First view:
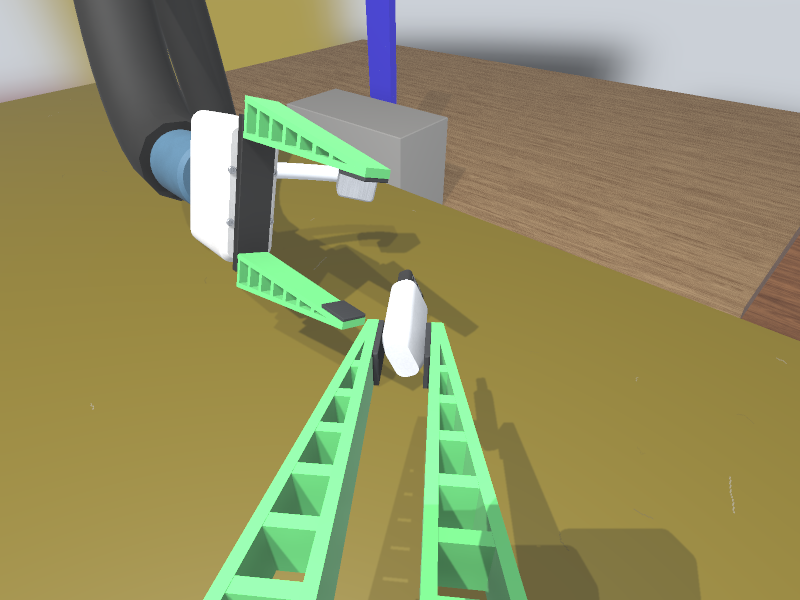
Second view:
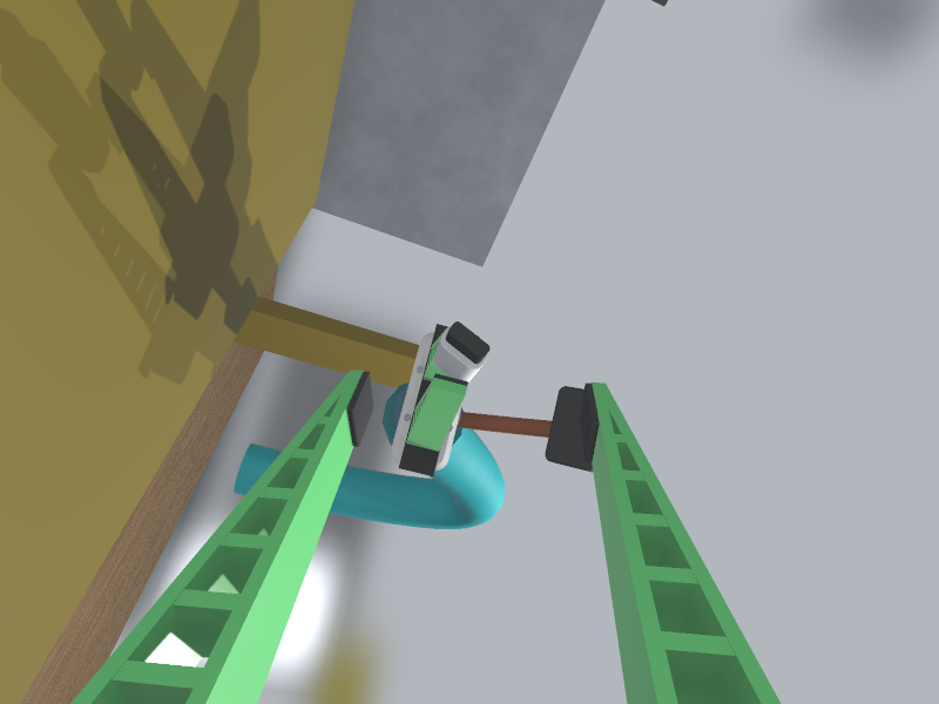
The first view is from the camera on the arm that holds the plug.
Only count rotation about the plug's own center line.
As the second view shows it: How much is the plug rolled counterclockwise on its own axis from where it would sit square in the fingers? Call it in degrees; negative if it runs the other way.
-24
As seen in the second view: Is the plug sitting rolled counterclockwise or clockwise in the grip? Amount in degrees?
Clockwise, 24 deg
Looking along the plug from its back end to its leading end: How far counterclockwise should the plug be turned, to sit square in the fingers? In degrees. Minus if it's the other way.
-24
